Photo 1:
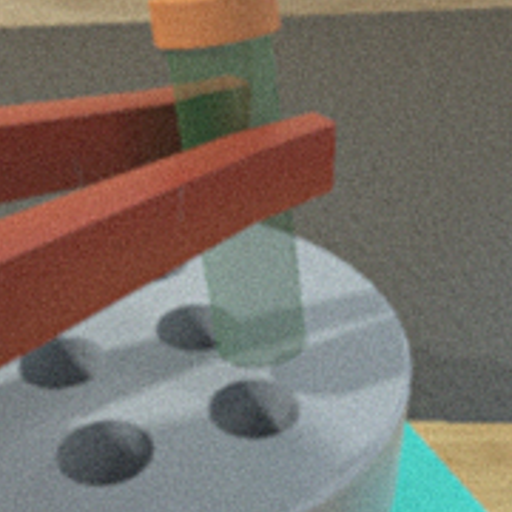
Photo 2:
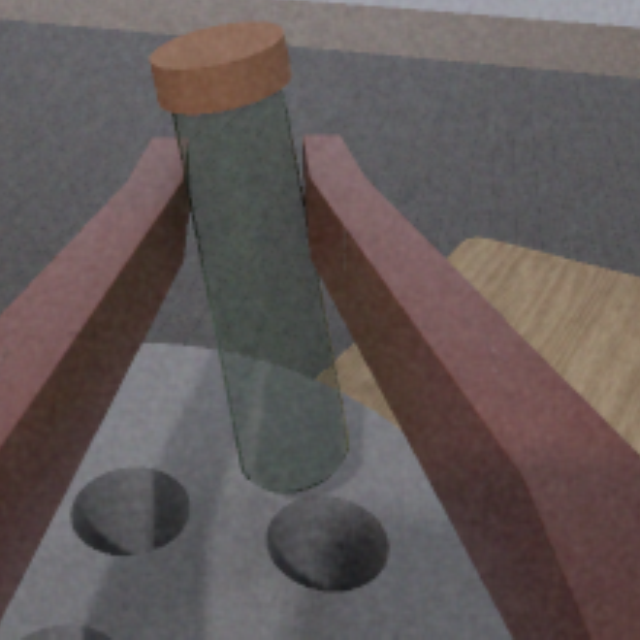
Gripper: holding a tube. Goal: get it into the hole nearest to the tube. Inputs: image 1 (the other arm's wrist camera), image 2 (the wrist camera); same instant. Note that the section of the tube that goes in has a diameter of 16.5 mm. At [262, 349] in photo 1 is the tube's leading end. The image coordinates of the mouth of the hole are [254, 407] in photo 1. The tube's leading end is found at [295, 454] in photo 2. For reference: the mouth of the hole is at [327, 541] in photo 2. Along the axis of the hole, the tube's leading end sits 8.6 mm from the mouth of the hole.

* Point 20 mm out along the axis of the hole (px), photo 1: [253, 319]
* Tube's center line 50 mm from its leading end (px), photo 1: [222, 70]
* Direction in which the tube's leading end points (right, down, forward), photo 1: [0.13, 0.86, 0.49]
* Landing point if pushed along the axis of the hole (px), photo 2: [293, 512]
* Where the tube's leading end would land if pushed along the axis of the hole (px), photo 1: [262, 385]
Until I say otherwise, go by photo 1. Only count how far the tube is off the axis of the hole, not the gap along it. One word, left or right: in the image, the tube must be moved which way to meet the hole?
left
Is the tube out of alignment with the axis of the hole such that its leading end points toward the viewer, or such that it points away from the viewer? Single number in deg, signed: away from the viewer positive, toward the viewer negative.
-10
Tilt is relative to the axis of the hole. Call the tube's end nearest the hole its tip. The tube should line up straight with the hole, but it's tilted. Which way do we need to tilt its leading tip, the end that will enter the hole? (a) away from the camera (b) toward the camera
a
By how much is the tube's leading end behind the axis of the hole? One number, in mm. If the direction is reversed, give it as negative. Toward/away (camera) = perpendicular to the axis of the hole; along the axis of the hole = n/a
6.7
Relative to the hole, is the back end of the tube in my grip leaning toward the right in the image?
No
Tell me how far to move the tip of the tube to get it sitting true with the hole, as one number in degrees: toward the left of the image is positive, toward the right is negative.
7°
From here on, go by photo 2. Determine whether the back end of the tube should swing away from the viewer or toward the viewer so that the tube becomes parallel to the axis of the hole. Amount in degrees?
Away, 1°
